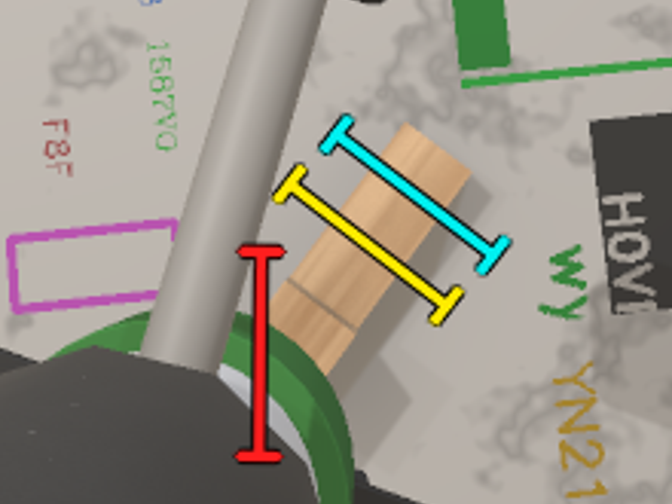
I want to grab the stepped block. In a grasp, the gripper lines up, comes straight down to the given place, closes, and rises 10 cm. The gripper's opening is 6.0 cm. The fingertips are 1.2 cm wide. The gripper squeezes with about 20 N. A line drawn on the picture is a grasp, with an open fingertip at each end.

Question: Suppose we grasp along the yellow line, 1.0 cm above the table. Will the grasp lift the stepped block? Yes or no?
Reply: Yes
